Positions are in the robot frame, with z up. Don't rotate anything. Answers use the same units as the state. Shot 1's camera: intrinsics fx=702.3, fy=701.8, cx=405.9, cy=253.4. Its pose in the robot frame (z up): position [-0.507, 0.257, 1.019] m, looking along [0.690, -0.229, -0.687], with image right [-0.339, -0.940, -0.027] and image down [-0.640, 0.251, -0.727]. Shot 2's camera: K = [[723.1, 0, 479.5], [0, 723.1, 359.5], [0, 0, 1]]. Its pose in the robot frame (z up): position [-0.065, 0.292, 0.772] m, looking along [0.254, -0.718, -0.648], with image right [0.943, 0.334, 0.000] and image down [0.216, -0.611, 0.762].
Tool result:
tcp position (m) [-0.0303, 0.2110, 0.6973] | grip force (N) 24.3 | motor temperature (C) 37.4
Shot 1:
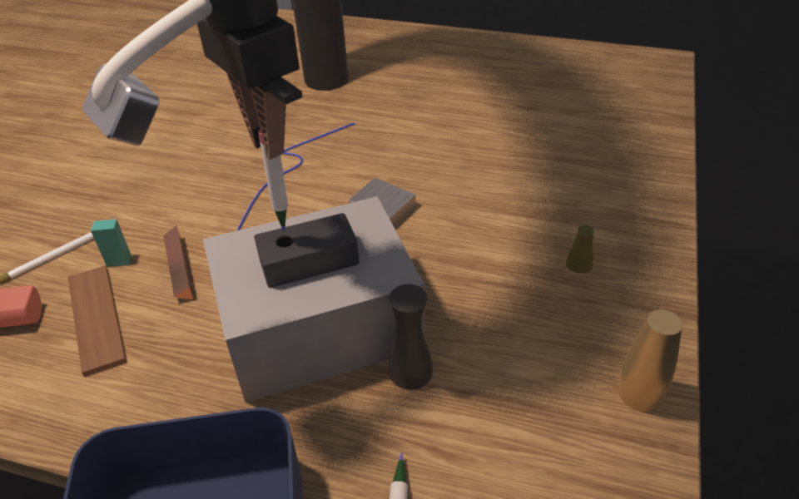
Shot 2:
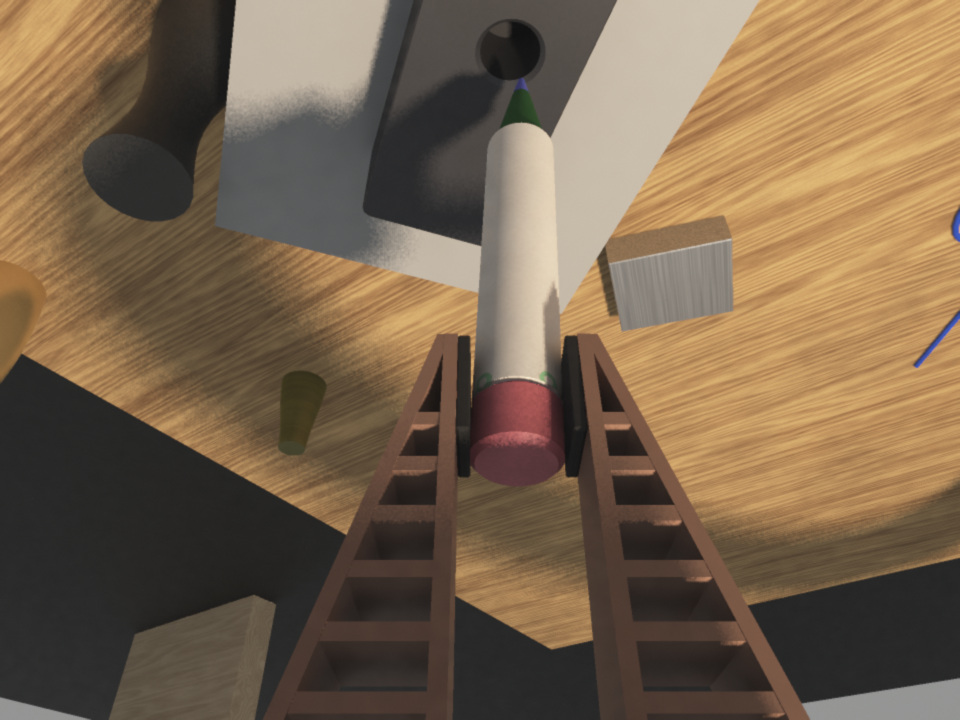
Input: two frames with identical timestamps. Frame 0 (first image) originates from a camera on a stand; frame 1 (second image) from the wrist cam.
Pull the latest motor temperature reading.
37.4 C
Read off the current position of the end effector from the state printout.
[-0.0303, 0.2110, 0.6973]
